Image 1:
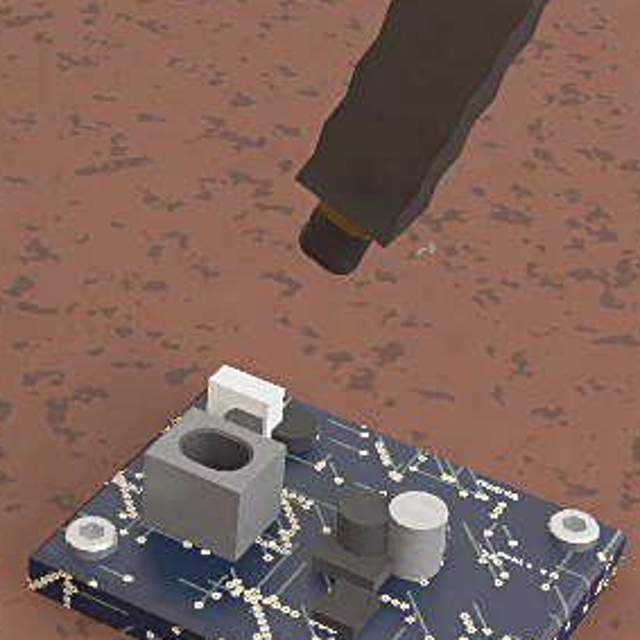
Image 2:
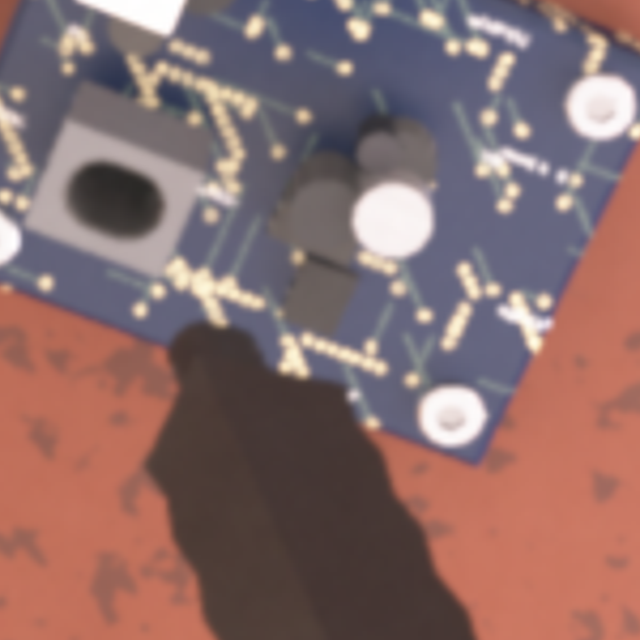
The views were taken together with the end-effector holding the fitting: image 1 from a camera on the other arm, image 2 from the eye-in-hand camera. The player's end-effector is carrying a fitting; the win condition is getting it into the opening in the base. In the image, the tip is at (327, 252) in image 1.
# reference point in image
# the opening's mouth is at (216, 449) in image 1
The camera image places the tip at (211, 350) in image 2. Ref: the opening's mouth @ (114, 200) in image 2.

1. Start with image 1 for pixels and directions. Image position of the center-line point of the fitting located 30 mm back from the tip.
(434, 68)

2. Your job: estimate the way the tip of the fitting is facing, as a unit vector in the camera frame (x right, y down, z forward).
[-0.38, 0.63, 0.68]

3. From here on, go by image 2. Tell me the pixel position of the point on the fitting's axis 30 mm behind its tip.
(323, 592)

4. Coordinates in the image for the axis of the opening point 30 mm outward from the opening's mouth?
(71, 345)

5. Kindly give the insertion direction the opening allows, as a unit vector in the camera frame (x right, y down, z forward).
[-0.03, -0.28, 0.96]

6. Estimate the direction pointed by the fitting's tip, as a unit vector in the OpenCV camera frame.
[-0.35, -0.41, 0.84]

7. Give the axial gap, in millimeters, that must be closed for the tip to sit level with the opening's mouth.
31.0 mm

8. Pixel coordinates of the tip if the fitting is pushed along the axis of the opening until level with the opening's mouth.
(236, 200)

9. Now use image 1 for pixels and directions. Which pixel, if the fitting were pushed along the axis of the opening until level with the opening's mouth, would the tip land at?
(306, 460)

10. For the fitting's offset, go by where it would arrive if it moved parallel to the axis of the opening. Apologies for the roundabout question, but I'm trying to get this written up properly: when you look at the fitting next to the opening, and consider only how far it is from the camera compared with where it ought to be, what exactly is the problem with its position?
It's too close to the camera

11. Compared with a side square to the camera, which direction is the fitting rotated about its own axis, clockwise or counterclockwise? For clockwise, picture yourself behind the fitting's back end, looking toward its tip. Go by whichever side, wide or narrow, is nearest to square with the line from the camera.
clockwise

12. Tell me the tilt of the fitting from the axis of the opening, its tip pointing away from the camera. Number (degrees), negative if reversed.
+10

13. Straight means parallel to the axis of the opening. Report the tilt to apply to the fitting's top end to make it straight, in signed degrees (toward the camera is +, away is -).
-10°

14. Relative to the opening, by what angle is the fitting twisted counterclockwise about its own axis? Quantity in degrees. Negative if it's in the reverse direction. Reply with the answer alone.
-1

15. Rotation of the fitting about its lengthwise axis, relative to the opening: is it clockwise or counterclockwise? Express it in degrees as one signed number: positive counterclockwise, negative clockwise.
-1

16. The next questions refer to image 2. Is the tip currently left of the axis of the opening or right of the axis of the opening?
right

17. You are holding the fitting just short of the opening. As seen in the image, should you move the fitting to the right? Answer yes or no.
No
